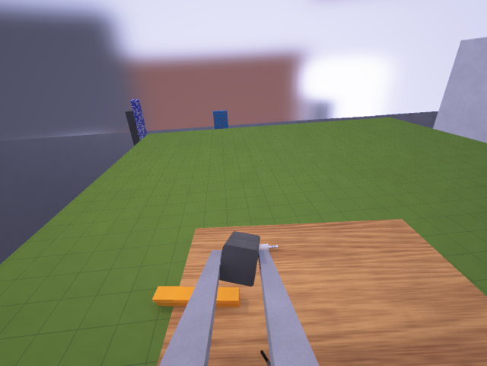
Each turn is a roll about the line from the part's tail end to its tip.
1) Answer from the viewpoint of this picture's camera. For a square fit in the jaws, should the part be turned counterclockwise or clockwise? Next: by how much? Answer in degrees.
8° counterclockwise
